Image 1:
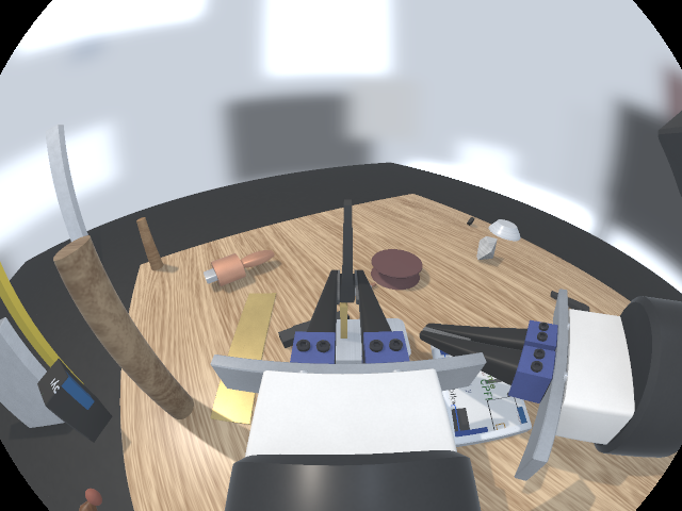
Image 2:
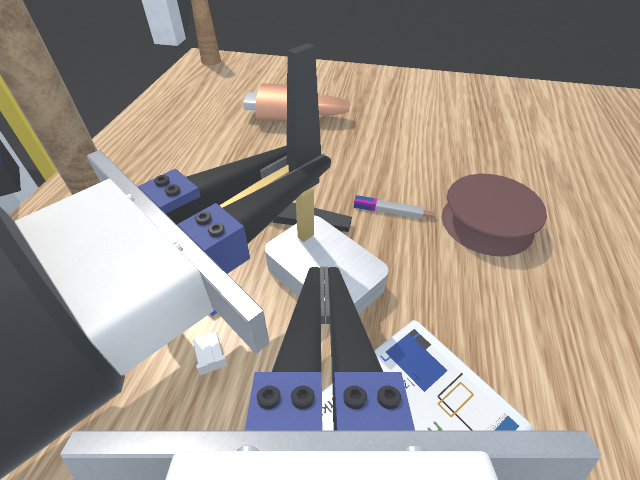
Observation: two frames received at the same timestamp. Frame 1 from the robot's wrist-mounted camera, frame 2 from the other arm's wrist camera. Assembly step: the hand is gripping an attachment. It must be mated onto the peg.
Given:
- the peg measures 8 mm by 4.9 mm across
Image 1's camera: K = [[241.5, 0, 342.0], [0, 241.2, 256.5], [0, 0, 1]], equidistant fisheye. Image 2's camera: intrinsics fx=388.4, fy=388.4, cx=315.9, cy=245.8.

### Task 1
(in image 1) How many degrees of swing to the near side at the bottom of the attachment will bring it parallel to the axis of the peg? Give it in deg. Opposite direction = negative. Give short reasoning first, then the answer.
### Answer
If it were straight, the attachment would be seen about 50° from end-on
It's seen about 50° from end-on
Its top leans 50 - 50 = 0°
Answer: 0
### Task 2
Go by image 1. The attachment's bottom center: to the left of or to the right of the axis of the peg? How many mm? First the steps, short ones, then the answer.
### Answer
Bottom at (347, 296), peg at (343, 301)
Gap along the axis ≈ 5.7 mm
Pushed straight on, it lands at (347, 303)
Its miss has a component of 3.2 px right
Scale that way ≈ 1.53 px/mm
Offset = 3.2 / 1.53 = 2.1 mm
Answer: 2.1 mm right
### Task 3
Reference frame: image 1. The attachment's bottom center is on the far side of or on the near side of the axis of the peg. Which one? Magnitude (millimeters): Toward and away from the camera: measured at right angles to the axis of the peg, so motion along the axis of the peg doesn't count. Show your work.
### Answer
Image 1: bottom at (347, 296), peg at (343, 301)
Image 2: bottom at (304, 183), peg at (304, 189)
Let g be the gap along the axis, d the offset away from image 1's camera, and s the offset to the right in image 1
s ≈ 2.1 mm
In image 1 it looks 3.2 mm out along the axis: 0.75 g + 0.66 d - 0.01 s = 3.2
In image 2 it looks 0.1 mm across the axis (right is positive): 0.76 d + 0.65 s = 0.1
Solving: g = 5.8 mm, d = -1.7 mm
Answer: 1.7 mm to the near side
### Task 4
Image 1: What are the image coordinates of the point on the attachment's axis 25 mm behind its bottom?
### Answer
(347, 263)
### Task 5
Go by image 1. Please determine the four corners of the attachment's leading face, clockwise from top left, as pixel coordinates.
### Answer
(340, 290), (353, 290), (354, 302), (340, 303)
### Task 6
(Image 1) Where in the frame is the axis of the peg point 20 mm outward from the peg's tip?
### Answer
(343, 277)
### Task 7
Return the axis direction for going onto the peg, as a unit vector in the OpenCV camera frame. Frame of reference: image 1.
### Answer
[0.00, 0.86, 0.51]
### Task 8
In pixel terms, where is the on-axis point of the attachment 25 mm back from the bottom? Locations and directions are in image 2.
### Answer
(303, 137)
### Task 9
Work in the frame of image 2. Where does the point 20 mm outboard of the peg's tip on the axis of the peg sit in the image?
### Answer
(303, 155)
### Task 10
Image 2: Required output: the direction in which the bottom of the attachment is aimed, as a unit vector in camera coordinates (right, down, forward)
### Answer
[0.00, 0.68, 0.74]
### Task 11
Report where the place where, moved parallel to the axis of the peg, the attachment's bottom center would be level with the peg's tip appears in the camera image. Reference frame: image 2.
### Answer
(304, 193)
